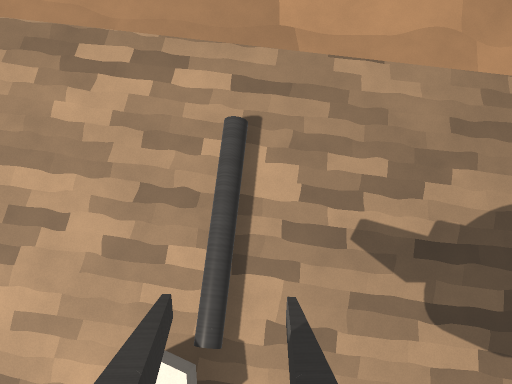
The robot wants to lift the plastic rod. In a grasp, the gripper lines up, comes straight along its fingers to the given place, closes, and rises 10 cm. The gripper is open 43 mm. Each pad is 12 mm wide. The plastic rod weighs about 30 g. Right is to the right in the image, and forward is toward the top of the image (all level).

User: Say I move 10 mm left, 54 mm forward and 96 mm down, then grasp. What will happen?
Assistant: It's held firmly, and lifts cleanly.

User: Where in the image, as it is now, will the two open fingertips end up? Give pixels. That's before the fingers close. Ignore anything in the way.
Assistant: [190, 217] and [257, 219]

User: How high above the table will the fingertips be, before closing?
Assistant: 12 mm

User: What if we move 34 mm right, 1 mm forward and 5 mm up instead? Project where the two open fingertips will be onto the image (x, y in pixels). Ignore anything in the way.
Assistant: [261, 300] and [379, 303]

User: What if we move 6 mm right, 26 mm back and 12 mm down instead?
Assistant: [189, 375] and [299, 378]

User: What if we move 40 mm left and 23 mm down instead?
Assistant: [89, 305] and [189, 307]

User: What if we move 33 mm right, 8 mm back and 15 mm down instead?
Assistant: [258, 325] and [364, 328]

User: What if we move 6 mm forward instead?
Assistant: [173, 288] and [286, 290]

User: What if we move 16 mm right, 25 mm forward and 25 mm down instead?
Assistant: [221, 247] and [315, 249]
